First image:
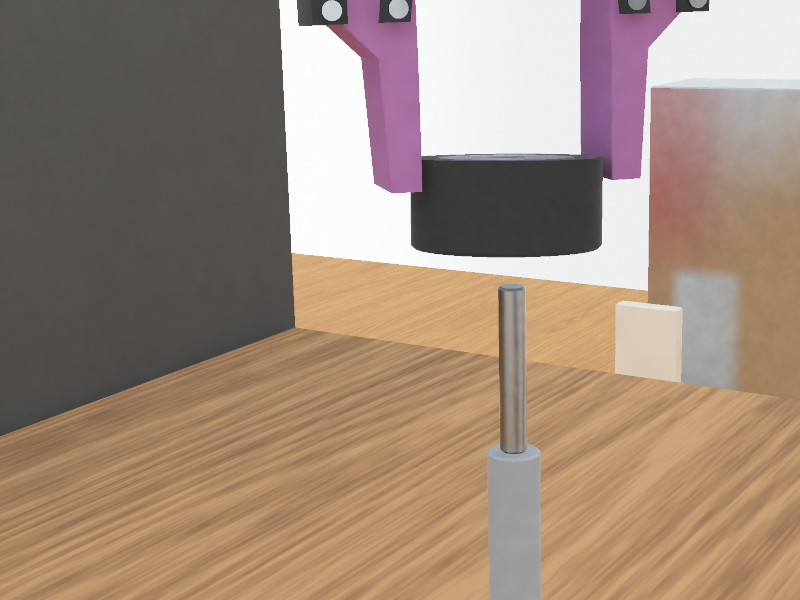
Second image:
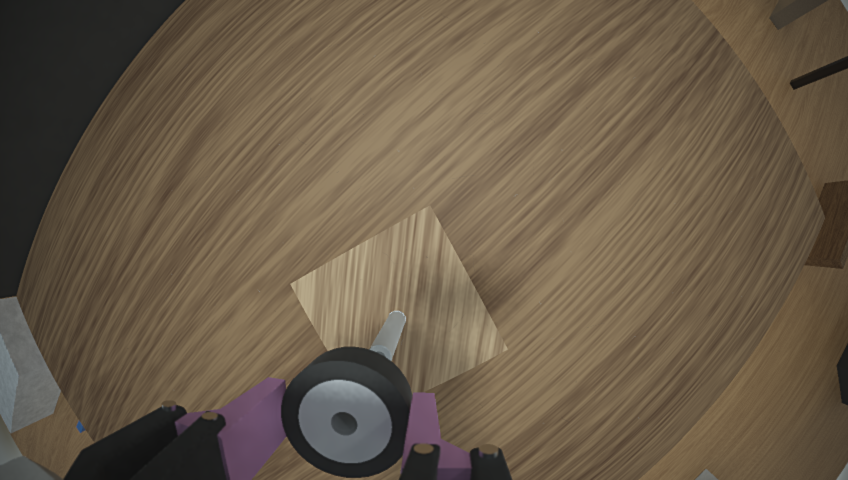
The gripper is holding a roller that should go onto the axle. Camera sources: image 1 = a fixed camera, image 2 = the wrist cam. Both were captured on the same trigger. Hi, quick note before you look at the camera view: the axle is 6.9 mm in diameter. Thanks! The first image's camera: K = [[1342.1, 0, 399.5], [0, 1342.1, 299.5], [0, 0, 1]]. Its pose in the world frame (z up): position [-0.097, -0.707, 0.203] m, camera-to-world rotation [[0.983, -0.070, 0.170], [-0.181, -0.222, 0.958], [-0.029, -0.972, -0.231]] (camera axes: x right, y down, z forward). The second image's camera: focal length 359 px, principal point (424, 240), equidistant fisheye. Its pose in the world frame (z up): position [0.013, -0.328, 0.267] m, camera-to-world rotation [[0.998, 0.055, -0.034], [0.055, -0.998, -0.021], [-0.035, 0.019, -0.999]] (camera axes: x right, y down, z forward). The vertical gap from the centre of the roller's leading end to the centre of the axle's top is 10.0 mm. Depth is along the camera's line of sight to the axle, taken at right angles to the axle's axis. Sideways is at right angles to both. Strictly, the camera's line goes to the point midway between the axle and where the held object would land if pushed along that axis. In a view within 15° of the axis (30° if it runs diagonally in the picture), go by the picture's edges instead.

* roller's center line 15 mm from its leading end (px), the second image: (347, 416)
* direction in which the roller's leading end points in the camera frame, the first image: [0.01, 0.99, 0.14]
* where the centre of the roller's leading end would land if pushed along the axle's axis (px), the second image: (360, 390)
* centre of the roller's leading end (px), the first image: (505, 247)
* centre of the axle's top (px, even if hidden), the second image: (363, 390)
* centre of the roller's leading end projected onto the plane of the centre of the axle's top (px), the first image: (506, 286)
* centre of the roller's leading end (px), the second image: (355, 401)

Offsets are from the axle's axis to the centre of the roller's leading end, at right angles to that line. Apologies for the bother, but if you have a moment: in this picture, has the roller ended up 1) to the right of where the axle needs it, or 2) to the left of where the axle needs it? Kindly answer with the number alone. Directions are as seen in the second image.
2
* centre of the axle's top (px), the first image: (512, 286)

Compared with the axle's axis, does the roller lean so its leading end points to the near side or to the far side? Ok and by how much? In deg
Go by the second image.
far side, 5°

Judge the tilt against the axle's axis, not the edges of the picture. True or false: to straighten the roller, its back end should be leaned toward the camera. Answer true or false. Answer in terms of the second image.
false
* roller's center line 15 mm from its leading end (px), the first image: (506, 185)
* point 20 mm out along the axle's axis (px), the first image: (511, 205)

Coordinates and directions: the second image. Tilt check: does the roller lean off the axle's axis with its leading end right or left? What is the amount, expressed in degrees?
0°
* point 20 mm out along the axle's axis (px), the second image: (353, 411)
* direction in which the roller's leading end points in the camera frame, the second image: [-0.01, 0.06, 1.00]

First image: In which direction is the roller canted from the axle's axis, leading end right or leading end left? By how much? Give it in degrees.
left, 1°
